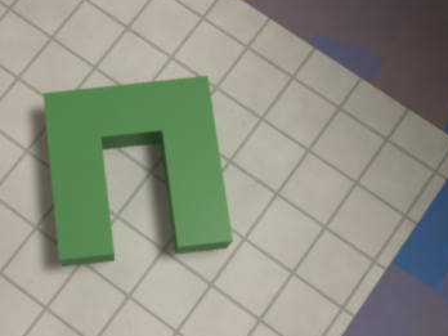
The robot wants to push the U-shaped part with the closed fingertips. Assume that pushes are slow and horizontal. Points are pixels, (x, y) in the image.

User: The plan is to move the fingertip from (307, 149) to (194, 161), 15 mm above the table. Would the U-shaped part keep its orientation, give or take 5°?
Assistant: Yes.
